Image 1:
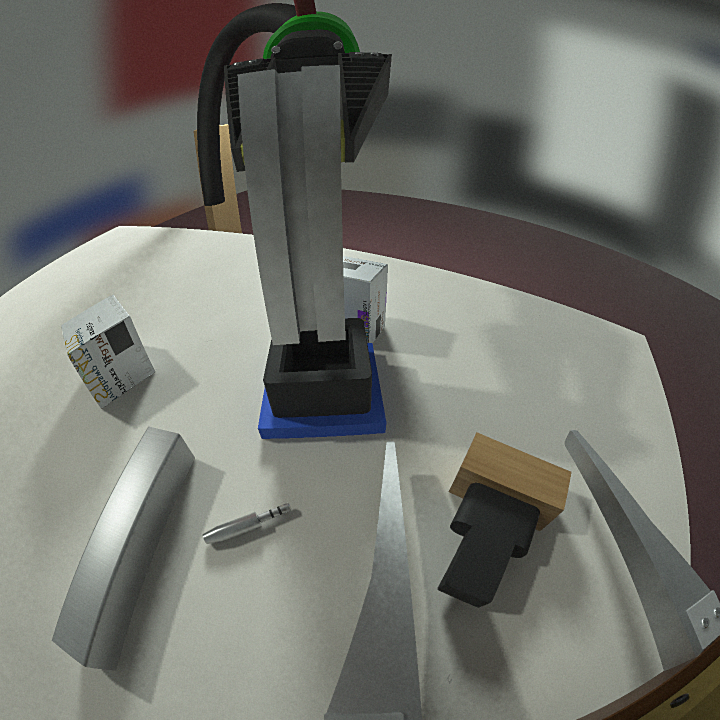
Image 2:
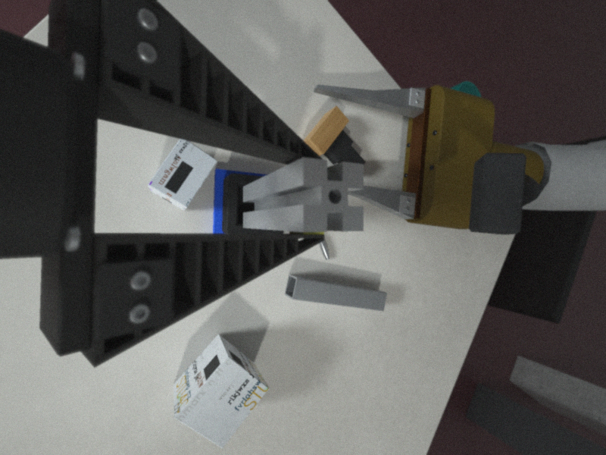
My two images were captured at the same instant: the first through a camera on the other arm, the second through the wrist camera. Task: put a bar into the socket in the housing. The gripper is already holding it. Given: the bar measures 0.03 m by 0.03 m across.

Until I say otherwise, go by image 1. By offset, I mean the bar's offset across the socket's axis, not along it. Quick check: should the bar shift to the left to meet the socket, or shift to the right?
It should shift to the right.
